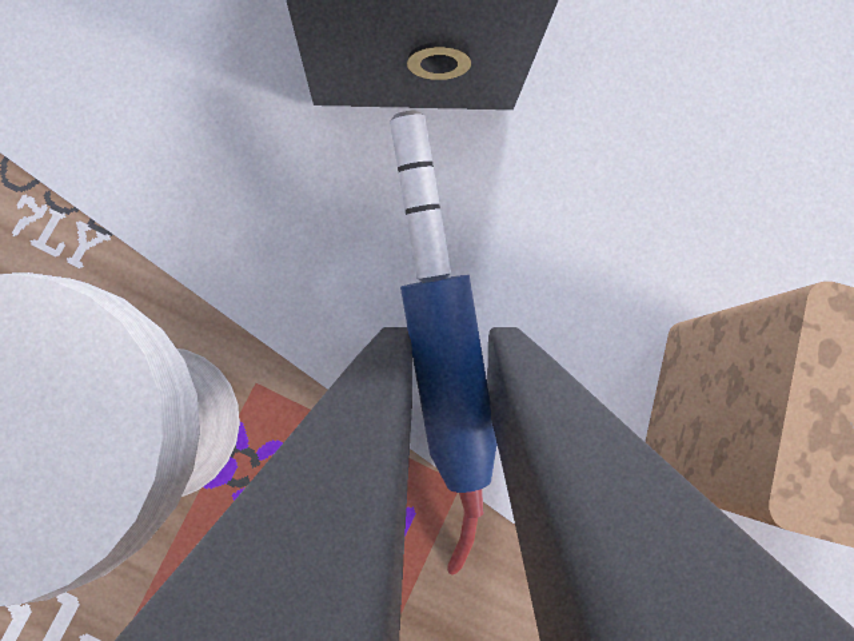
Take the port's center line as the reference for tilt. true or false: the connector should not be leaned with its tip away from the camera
false
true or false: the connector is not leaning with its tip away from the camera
true
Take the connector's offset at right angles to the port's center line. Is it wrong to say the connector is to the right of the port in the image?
Yes
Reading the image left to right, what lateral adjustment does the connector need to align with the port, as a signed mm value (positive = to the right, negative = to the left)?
+6 mm
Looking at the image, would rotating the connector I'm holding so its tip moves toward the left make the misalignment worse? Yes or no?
Yes
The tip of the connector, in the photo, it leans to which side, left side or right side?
left
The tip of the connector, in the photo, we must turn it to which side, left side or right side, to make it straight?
right
